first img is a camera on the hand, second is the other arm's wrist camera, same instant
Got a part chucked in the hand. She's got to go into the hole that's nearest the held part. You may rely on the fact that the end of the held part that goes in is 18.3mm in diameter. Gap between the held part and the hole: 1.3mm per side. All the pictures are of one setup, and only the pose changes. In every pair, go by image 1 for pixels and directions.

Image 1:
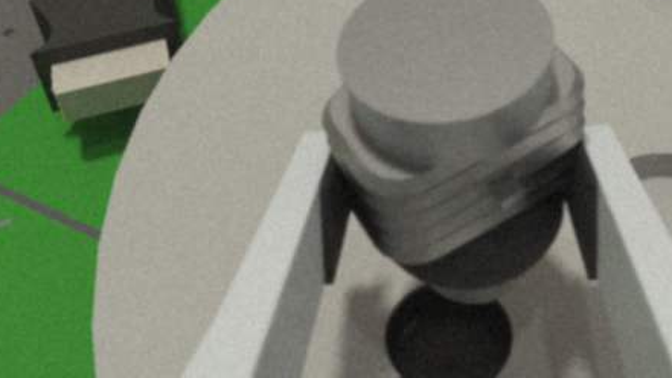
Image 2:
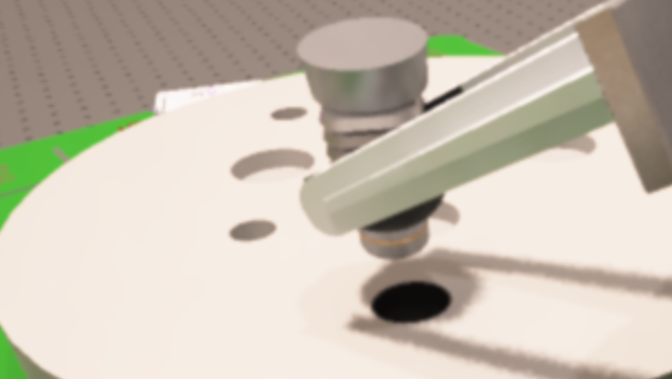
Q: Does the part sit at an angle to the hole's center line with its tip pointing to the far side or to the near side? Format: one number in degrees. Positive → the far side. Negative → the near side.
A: 2
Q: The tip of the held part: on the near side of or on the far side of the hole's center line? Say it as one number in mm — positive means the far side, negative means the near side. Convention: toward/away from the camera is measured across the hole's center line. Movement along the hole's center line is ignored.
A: 5.5
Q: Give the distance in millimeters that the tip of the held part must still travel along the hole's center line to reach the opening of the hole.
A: 14.2 mm

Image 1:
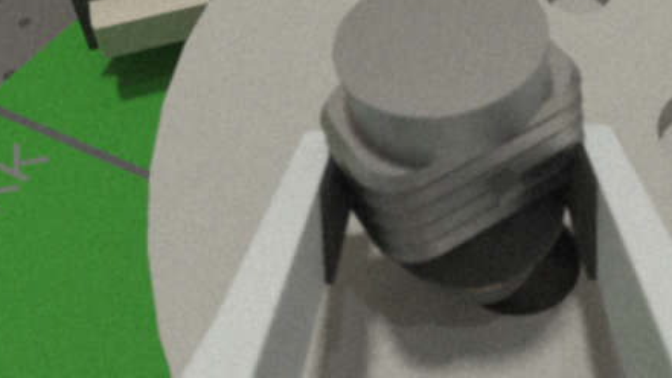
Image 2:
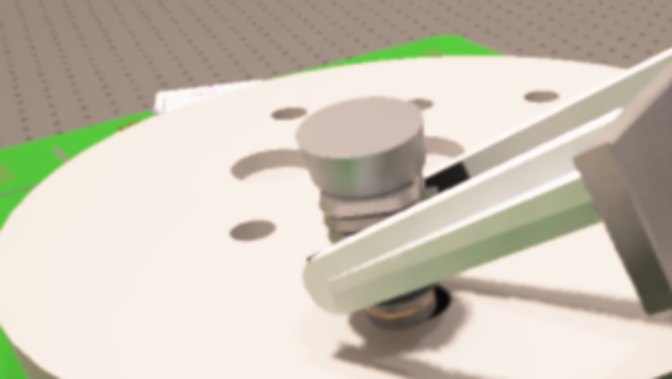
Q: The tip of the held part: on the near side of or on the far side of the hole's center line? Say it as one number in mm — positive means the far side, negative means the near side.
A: -1.0
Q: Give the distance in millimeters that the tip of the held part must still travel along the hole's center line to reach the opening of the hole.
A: 1.0 mm

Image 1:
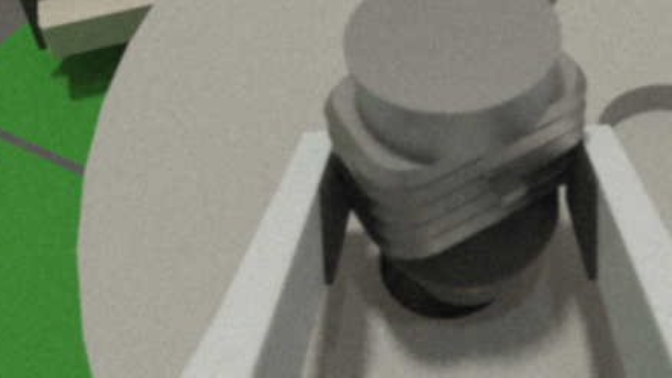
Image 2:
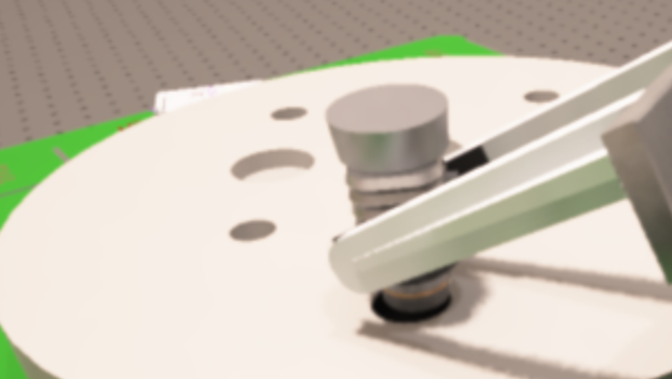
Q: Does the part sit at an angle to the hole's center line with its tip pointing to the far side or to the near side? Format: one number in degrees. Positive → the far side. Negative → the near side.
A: 0
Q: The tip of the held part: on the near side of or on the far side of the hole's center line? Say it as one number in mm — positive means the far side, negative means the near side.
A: 0.0
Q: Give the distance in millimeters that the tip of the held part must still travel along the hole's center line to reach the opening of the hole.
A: 0.5 mm

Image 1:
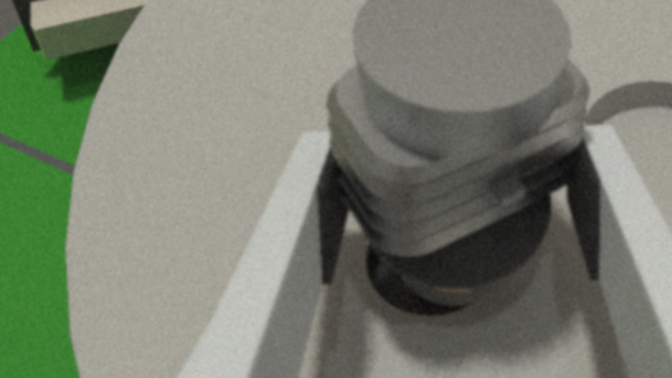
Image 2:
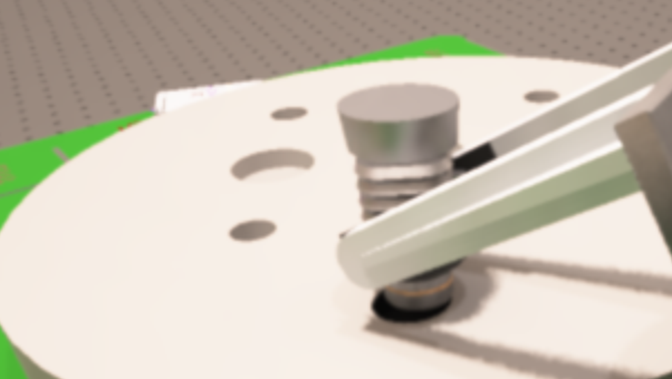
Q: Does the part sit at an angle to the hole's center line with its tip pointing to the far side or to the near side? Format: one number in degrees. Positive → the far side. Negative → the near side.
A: 0
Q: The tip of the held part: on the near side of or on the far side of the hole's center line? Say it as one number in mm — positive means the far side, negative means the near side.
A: -0.9
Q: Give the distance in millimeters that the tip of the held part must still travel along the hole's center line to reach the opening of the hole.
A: 0.5 mm

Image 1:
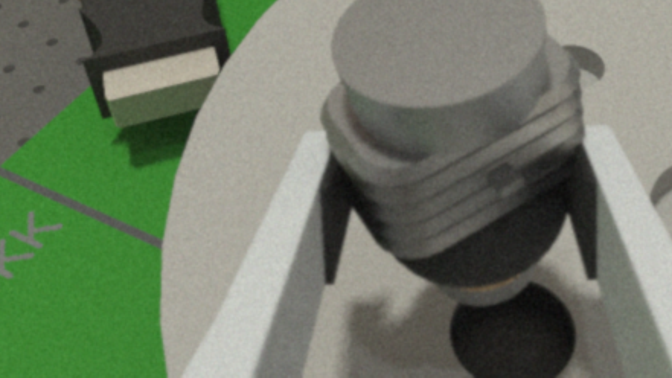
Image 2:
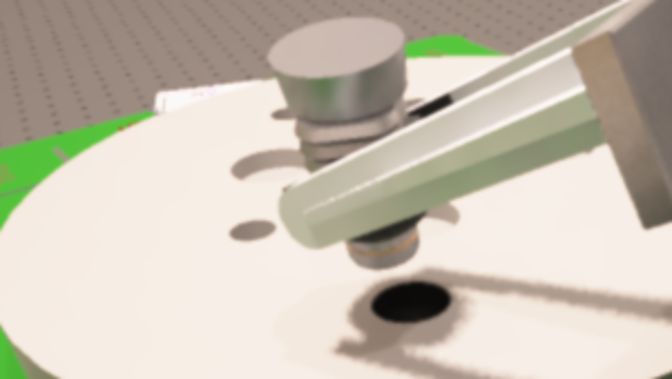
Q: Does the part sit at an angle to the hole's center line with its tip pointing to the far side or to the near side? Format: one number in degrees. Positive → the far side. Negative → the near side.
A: 1
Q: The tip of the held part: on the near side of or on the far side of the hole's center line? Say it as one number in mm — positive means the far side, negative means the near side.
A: 1.9
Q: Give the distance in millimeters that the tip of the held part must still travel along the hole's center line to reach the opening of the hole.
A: 17.1 mm
